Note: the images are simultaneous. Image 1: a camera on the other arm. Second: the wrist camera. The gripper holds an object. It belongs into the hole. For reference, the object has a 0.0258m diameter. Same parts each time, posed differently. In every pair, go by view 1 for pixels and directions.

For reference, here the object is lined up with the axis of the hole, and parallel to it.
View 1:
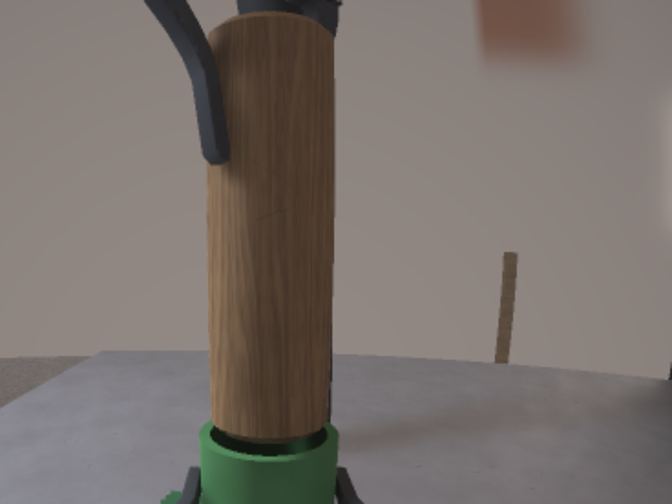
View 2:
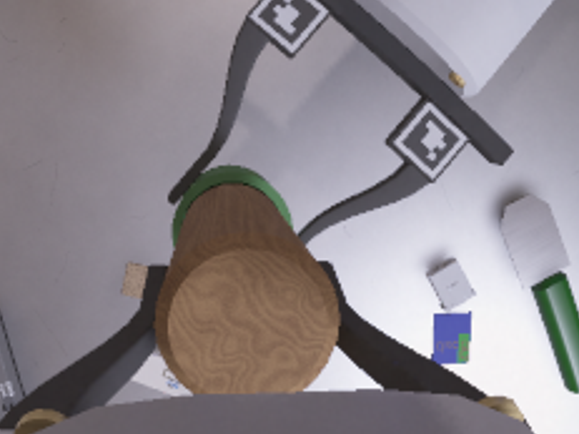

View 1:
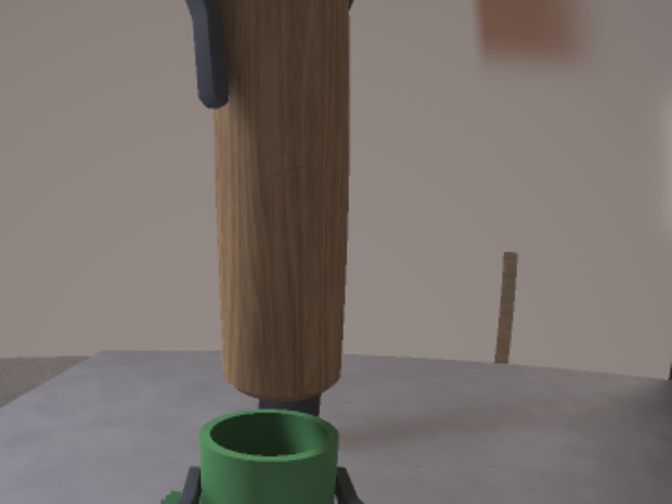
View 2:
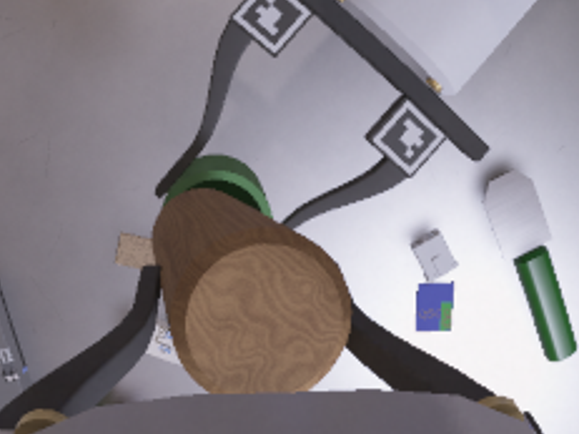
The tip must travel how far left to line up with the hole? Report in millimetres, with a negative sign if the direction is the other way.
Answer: 2.7
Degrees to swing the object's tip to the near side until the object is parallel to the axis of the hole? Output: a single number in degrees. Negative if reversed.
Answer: 9
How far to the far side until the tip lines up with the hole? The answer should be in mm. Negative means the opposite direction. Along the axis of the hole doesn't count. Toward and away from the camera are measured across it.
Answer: -2.5
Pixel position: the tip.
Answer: (281, 378)
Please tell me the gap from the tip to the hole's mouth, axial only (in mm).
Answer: 11.7 mm

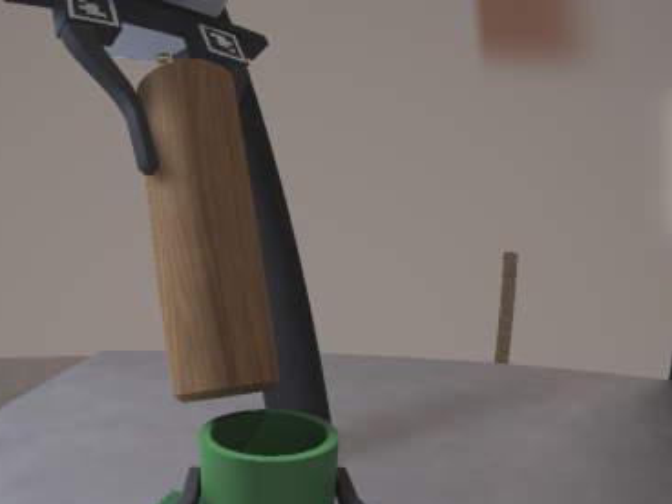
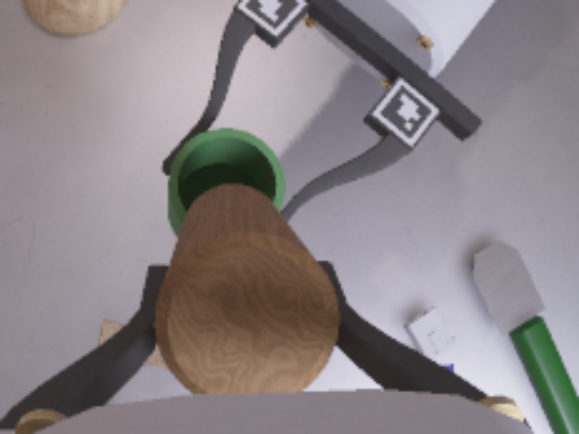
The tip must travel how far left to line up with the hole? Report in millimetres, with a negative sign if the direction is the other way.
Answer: -9.6
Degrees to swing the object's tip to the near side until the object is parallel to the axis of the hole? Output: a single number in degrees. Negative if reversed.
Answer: -16
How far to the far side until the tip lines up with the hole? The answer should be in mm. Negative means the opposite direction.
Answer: -10.3
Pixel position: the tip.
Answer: (227, 396)
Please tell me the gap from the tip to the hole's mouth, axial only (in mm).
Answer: 5.2 mm
